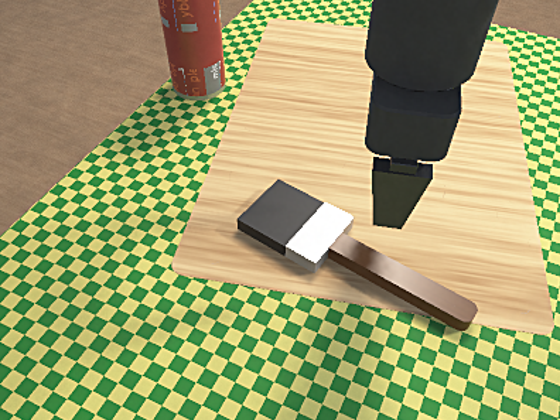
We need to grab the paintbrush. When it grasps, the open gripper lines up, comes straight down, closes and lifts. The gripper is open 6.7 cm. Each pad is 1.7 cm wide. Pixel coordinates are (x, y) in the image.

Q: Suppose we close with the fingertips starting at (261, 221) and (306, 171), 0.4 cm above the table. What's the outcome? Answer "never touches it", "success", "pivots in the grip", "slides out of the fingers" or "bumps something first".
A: bumps something first
